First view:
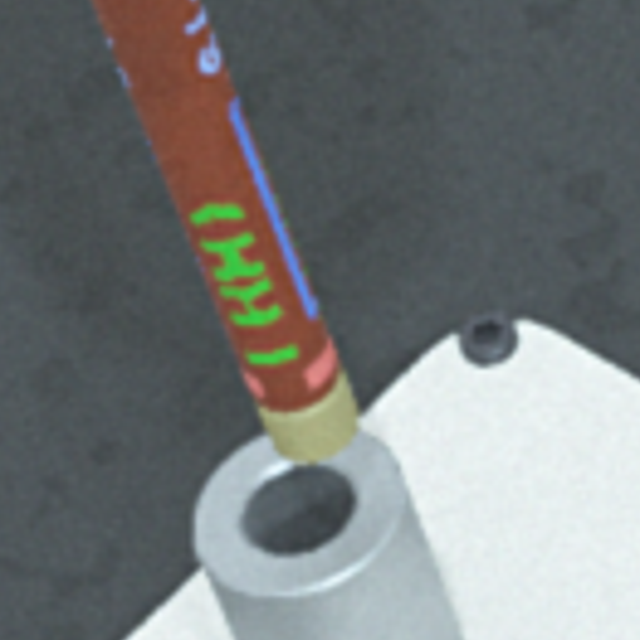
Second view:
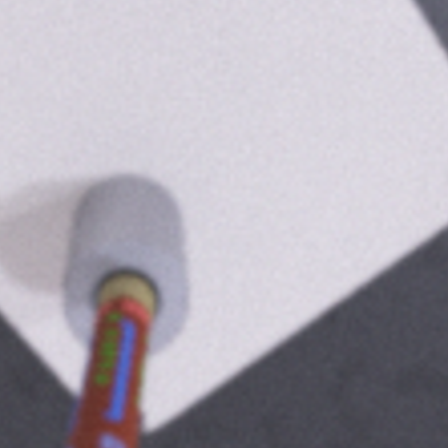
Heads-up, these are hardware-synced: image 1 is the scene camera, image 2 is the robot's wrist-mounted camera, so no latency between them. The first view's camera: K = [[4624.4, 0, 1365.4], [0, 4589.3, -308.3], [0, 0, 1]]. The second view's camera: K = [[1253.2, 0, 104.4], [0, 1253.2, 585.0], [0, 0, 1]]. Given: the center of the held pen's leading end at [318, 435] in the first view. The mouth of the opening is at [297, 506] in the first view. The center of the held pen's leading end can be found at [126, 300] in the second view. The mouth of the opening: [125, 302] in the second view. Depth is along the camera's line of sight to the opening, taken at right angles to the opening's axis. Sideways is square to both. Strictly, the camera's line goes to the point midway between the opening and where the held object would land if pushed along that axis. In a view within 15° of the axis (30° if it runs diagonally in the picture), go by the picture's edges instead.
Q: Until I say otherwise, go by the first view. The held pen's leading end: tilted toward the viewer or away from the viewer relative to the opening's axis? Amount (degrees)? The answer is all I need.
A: toward, 3°
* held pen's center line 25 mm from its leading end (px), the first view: [252, 268]
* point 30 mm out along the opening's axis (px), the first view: [224, 322]
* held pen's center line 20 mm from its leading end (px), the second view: [117, 354]
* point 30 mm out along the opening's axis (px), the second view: [123, 379]
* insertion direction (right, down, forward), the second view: [0.02, -0.57, 0.82]
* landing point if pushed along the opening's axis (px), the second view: [127, 277]
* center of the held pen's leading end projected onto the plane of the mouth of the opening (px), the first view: [342, 496]
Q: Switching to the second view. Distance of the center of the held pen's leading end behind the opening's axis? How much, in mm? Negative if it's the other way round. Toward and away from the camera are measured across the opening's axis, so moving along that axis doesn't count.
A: -4.5
